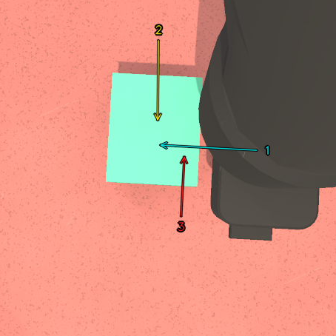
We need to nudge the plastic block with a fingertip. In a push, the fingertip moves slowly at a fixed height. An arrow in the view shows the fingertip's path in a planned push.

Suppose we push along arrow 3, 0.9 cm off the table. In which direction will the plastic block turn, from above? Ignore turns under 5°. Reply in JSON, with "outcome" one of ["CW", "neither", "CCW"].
{"outcome": "CCW"}
